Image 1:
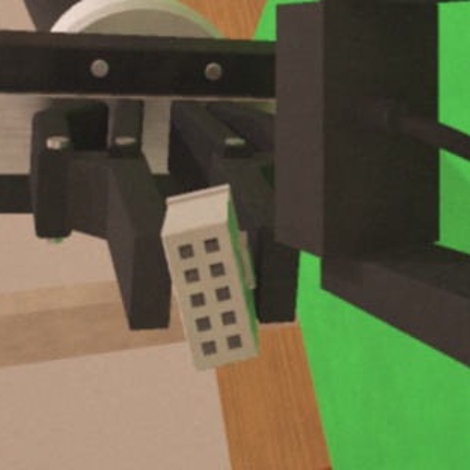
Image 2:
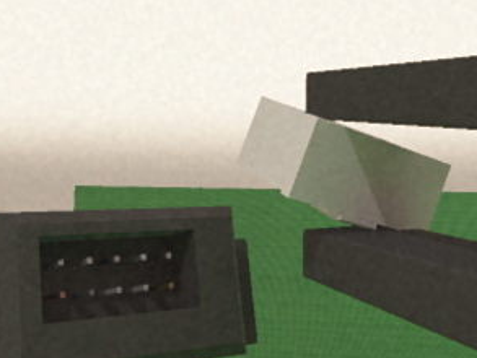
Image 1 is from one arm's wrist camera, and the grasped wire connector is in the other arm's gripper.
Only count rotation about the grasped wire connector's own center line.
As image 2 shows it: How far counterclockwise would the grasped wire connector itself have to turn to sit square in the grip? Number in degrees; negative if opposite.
16
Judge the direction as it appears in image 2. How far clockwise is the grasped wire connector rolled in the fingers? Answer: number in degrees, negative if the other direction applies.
16
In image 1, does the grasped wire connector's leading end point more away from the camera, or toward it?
Toward
